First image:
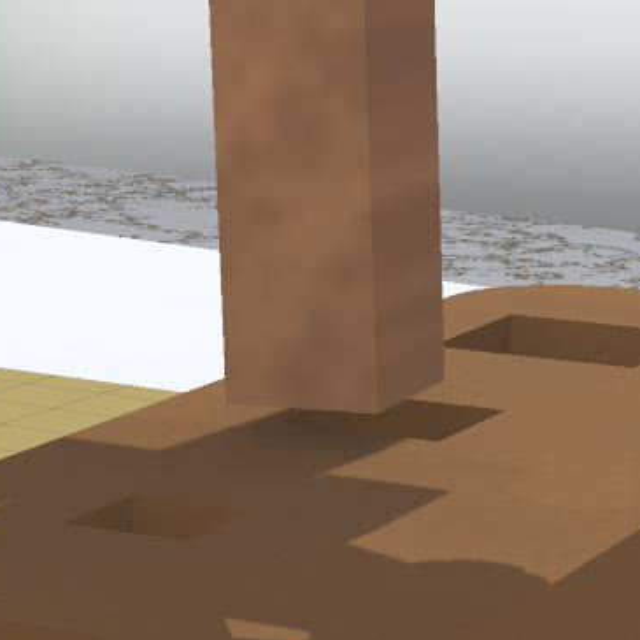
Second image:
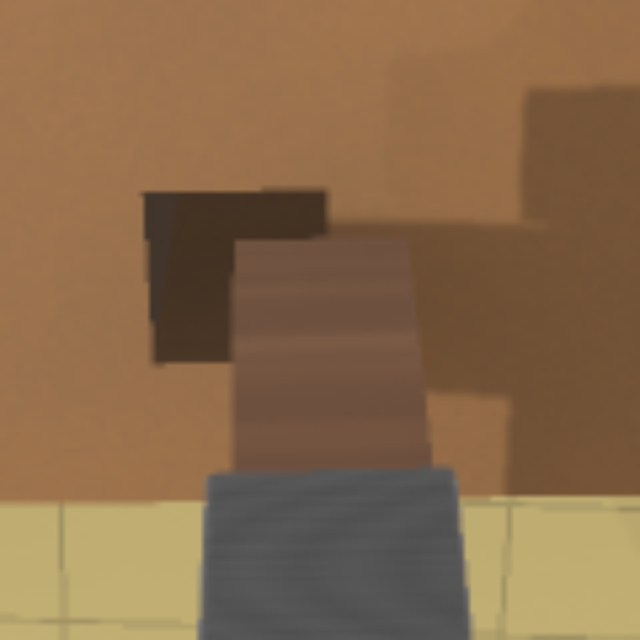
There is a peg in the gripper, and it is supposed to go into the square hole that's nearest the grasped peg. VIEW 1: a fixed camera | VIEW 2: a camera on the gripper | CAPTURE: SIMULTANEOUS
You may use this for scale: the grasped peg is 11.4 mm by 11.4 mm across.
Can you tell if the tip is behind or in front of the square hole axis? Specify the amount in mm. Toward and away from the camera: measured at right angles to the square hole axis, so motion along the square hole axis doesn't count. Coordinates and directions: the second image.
Behind, 1.4 mm
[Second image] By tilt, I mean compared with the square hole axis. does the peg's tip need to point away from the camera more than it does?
yes
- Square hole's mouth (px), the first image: (393, 416)
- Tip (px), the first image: (336, 391)
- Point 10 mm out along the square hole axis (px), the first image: (397, 276)
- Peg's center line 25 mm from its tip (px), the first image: (324, 28)
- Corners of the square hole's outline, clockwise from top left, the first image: (278, 422), (352, 392), (505, 410), (438, 441)
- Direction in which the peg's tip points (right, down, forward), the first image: [0.04, 0.98, 0.21]
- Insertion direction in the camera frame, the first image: [-0.02, 0.98, 0.20]
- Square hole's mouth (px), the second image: (238, 278)
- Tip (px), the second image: (323, 318)
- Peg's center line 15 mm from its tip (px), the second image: (328, 424)
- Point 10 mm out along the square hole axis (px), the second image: (233, 338)
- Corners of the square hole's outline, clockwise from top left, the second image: (142, 192), (327, 189), (331, 361), (153, 364)
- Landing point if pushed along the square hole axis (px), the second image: (323, 303)
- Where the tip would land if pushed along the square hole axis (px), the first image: (335, 427)
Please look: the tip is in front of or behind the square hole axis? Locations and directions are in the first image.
In front
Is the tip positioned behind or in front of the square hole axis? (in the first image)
In front
